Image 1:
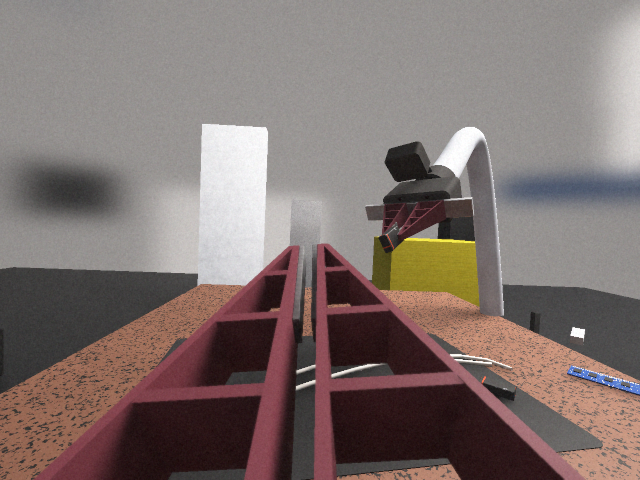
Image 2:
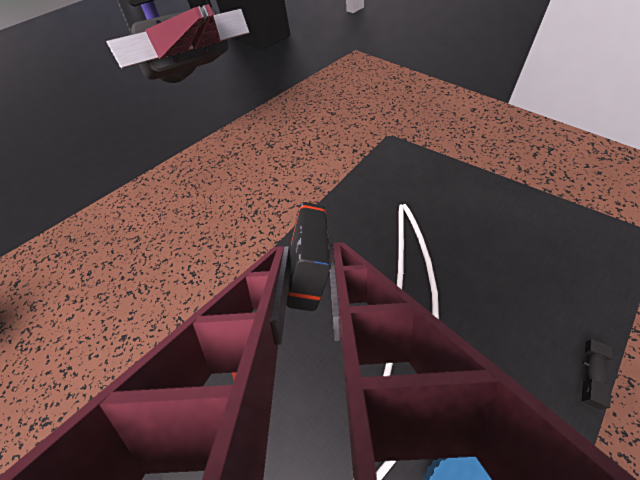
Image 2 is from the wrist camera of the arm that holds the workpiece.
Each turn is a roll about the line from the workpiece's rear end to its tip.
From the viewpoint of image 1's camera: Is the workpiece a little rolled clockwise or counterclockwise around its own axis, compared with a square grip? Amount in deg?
18° counterclockwise
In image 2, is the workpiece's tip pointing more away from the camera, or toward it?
Away
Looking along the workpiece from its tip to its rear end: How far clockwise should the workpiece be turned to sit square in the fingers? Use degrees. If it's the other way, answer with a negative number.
+18
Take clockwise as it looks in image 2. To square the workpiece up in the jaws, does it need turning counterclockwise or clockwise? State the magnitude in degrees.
18° counterclockwise
